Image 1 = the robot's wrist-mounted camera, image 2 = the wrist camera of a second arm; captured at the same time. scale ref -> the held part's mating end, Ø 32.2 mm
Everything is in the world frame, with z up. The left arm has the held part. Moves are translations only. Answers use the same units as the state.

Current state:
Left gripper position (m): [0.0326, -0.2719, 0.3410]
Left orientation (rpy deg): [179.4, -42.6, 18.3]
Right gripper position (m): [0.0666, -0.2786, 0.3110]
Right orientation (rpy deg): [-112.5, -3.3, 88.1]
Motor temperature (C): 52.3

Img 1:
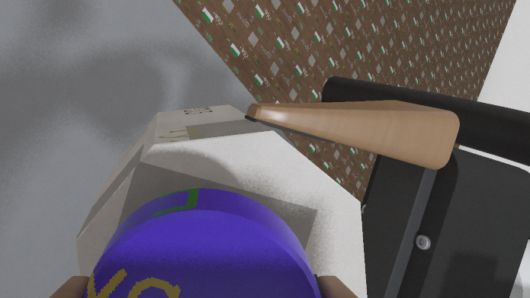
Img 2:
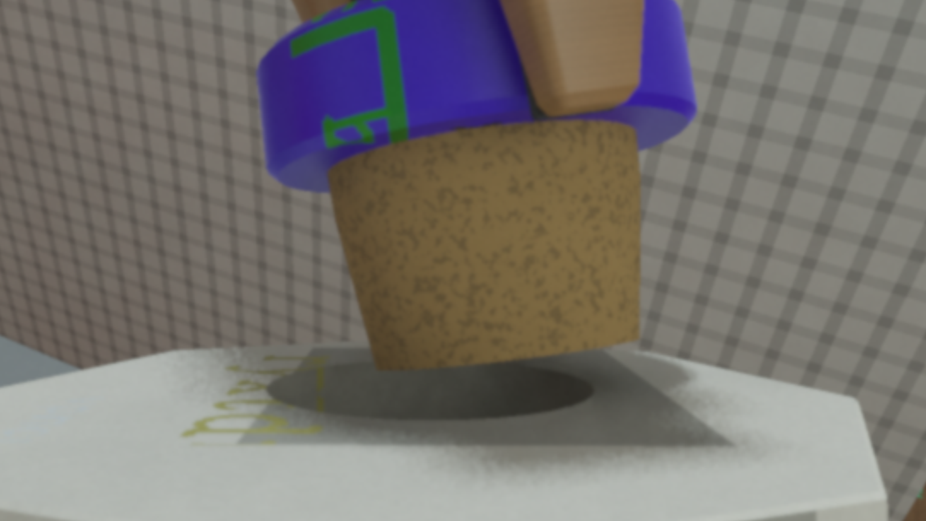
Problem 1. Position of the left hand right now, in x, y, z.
[0.0326, -0.2719, 0.3410]
